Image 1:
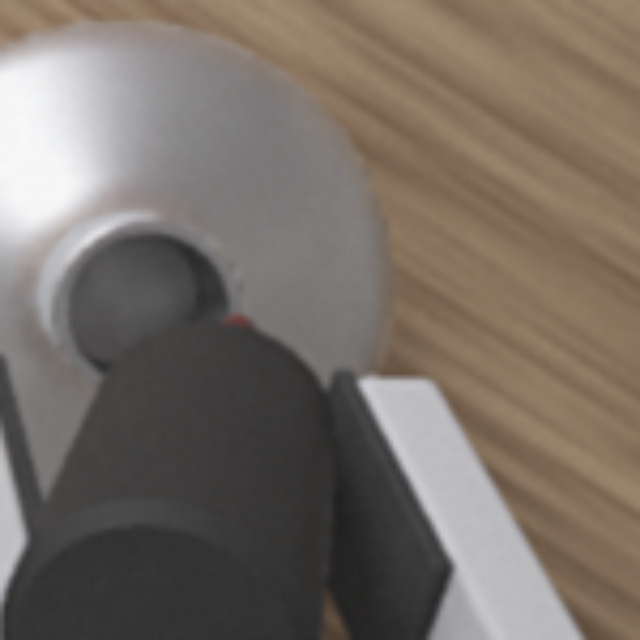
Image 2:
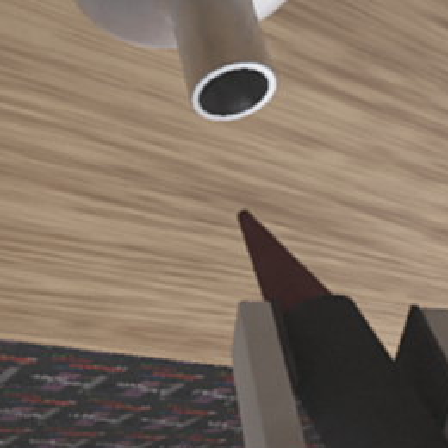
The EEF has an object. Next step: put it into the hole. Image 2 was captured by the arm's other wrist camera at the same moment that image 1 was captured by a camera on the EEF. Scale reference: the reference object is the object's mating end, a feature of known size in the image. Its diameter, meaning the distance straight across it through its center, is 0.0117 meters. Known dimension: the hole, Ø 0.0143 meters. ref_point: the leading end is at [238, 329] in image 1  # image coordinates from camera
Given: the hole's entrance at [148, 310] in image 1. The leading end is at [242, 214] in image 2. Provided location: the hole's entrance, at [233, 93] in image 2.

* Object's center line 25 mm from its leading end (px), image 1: [212, 428]
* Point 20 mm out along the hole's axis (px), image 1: [172, 325]
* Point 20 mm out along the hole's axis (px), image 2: [256, 176]
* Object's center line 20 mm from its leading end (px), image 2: [293, 297]
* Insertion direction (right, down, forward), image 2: [-0.13, -0.88, 0.46]
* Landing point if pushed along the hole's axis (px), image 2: [212, 96]
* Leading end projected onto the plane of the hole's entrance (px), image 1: [195, 308]
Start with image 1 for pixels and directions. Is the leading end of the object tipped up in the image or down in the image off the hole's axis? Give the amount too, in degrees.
11° up
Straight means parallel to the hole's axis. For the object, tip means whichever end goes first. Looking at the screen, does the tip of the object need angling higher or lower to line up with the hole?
Lower
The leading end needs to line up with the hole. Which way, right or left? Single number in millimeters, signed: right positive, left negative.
-4.1
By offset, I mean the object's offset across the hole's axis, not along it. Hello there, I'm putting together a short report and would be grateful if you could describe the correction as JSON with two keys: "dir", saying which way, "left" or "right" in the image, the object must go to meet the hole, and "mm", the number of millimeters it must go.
{"dir": "left", "mm": 4.1}
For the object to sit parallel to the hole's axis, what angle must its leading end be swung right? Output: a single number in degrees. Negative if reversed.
-11
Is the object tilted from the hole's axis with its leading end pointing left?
No
